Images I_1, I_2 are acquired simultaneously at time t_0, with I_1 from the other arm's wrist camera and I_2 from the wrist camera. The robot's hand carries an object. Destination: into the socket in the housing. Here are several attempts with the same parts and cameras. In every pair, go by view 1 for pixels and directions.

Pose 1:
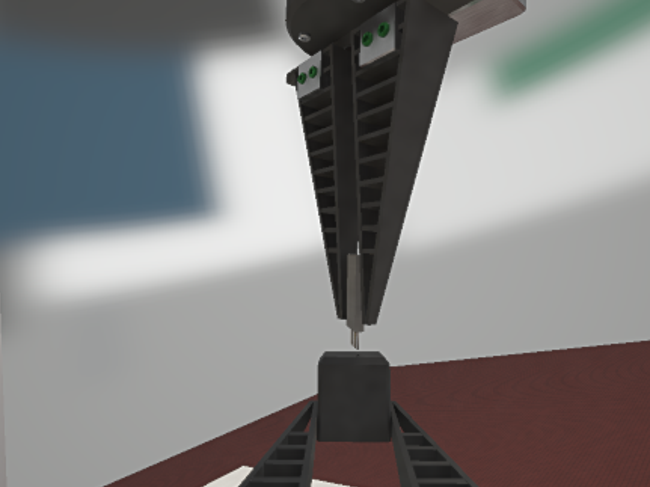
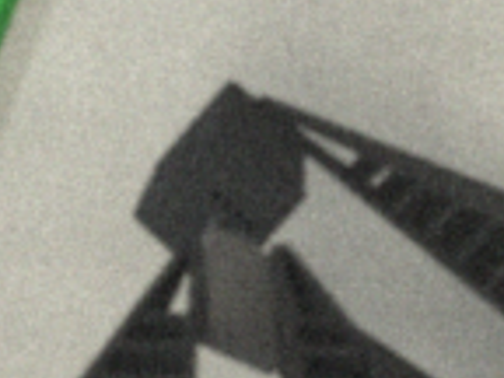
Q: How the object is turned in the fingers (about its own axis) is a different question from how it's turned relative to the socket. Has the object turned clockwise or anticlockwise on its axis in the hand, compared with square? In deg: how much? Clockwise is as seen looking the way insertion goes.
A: Clockwise, 24°
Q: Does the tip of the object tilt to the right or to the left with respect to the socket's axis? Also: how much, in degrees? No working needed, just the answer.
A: Left, 1°

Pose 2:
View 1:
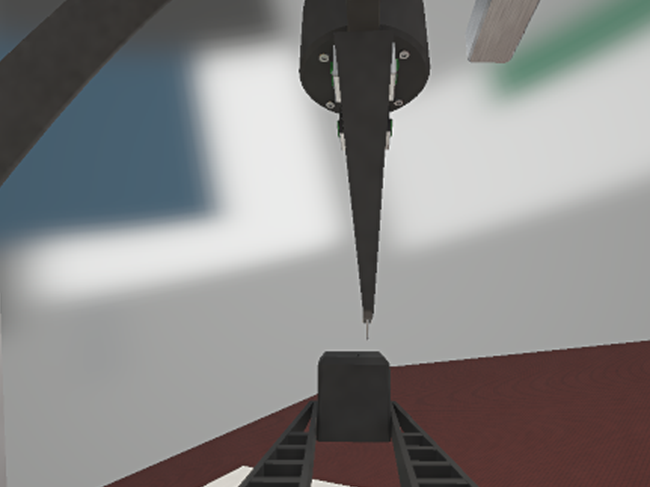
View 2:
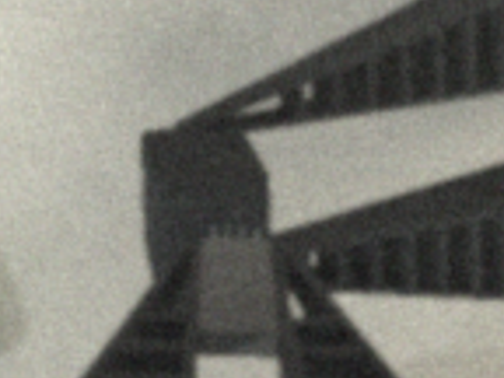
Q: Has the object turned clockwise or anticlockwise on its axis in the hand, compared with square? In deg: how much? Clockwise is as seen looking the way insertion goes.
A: 0°
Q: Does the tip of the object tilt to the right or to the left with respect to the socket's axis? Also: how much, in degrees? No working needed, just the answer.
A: Right, 1°

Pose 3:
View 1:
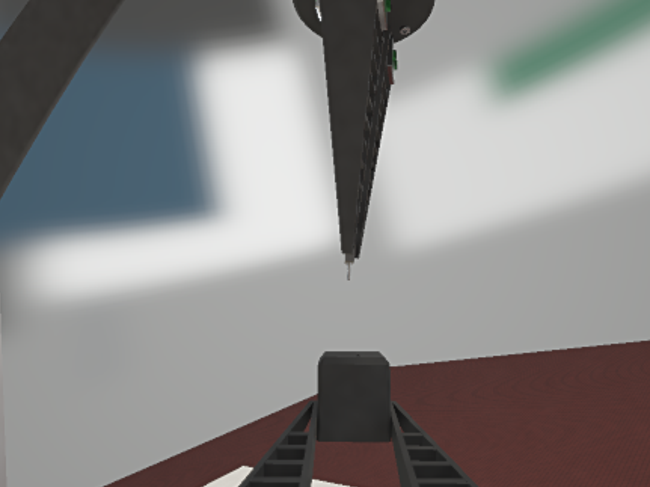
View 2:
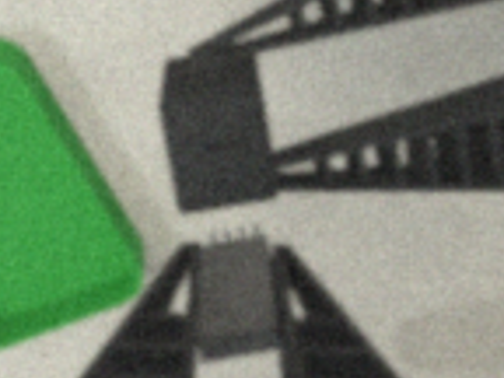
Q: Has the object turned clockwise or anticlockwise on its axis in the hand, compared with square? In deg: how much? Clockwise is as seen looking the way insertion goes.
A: Anticlockwise, 12°
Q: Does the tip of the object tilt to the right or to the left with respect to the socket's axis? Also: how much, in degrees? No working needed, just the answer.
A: Left, 3°

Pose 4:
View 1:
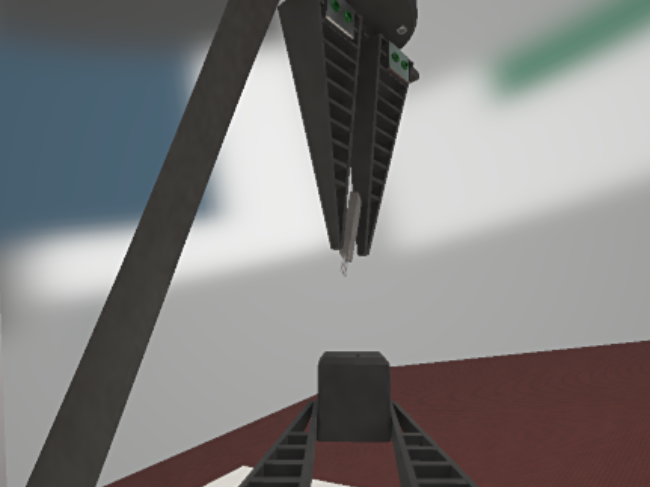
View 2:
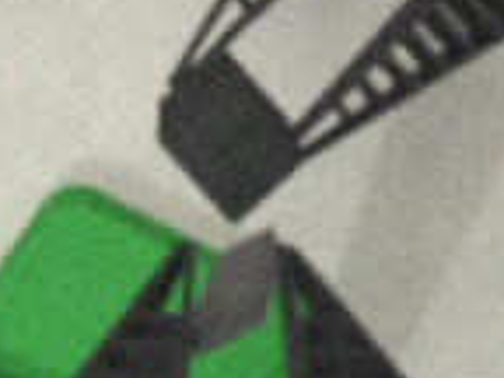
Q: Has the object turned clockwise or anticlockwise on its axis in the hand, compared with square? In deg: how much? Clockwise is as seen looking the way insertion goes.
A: Anticlockwise, 32°
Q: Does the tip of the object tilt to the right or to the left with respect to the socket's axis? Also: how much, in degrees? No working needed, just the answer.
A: Left, 9°
